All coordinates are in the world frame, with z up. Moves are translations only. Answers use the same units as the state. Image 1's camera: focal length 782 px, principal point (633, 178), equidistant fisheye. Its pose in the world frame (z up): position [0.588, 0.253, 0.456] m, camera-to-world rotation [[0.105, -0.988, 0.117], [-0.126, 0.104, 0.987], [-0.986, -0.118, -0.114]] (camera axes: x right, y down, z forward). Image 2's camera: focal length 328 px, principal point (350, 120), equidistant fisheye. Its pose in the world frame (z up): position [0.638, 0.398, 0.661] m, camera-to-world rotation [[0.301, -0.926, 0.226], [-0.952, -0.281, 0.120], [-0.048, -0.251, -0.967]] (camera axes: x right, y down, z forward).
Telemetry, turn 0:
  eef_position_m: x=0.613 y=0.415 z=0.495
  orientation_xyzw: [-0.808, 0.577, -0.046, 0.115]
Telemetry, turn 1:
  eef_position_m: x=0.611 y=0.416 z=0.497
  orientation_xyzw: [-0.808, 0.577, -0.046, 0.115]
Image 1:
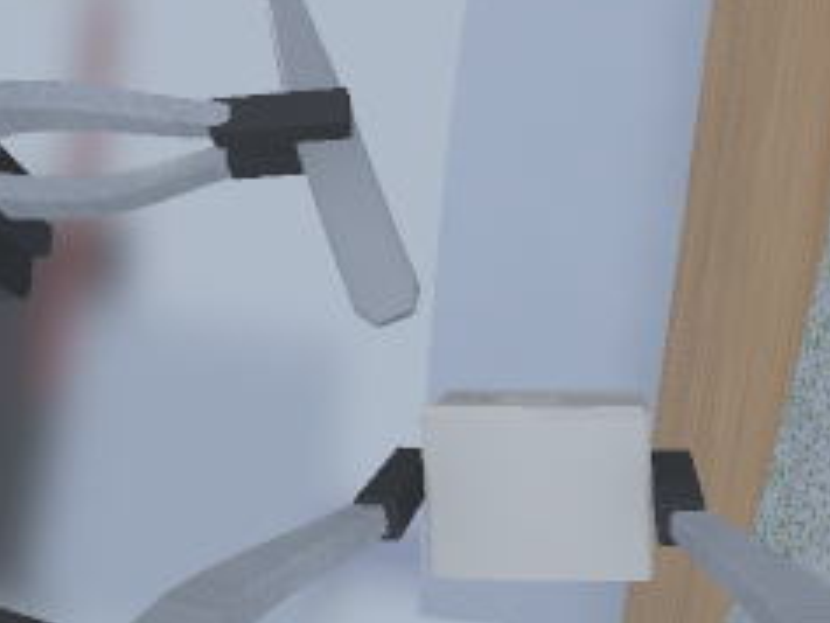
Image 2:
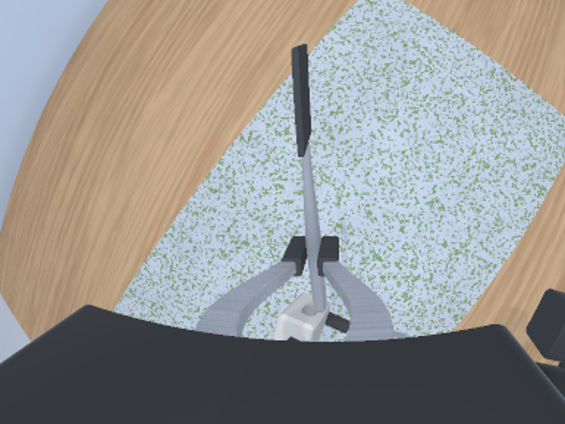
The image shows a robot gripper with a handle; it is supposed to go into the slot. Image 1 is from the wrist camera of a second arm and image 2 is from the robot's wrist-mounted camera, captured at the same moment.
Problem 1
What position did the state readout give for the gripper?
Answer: x=0.611 y=0.416 z=0.497
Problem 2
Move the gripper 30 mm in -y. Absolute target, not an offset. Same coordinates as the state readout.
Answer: x=0.611 y=0.386 z=0.497
